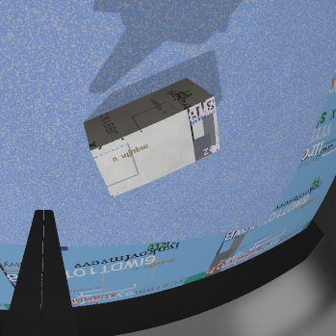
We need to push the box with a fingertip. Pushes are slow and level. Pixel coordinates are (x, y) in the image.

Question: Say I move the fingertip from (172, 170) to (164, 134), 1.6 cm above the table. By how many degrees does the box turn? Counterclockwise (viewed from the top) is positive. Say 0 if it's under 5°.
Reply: 10
